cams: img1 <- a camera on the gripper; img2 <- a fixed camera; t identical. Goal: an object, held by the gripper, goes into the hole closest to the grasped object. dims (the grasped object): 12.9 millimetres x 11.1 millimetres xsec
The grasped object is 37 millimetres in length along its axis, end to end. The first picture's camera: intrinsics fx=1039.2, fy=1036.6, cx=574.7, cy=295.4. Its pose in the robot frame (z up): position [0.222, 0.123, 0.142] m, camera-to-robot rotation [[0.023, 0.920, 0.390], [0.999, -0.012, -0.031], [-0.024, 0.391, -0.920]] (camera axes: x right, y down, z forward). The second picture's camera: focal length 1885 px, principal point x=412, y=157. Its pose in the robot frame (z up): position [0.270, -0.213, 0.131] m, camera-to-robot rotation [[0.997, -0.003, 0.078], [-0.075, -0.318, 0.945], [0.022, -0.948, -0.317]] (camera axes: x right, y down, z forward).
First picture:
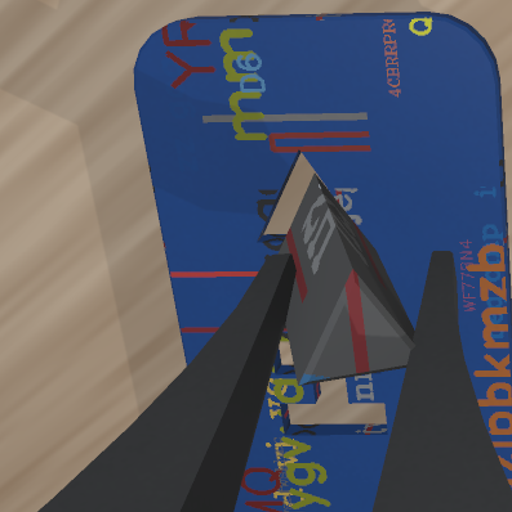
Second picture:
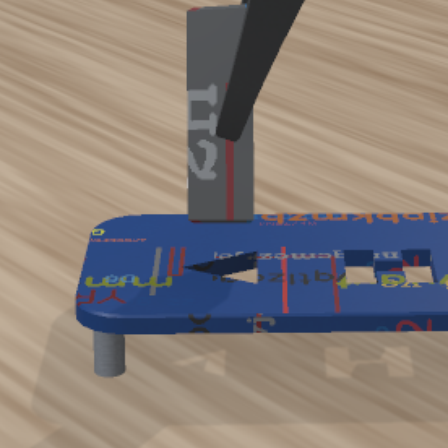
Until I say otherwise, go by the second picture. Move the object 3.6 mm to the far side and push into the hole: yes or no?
No. That move goes the wrong way. Tilt the object's tail end 20° to the near side, pivoting on its tip. Move the object 3.6 mm to the near side. Then slide it straight in.
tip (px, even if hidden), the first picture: x=321, y=227
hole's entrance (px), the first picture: x=307, y=211
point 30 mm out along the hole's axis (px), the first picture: x=233, y=300
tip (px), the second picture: x=232, y=223
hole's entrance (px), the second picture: x=231, y=267
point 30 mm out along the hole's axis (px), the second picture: x=230, y=96
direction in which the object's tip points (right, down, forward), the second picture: [0.01, 1.00, -0.03]
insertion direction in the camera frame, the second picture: [-0.02, 0.95, 0.32]
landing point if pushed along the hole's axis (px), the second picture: x=232, y=259
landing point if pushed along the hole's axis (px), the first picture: x=333, y=211
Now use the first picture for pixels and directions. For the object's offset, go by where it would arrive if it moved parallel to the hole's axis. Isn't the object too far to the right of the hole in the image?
Yes
